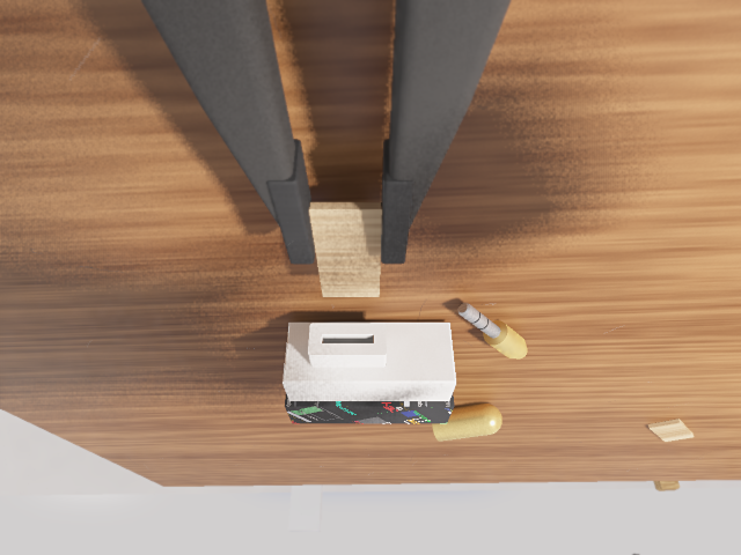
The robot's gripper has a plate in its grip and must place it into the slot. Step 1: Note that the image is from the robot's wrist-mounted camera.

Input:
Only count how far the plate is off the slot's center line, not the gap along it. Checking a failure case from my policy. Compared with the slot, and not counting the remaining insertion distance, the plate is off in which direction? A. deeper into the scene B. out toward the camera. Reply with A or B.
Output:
A
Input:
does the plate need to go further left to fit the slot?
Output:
yes
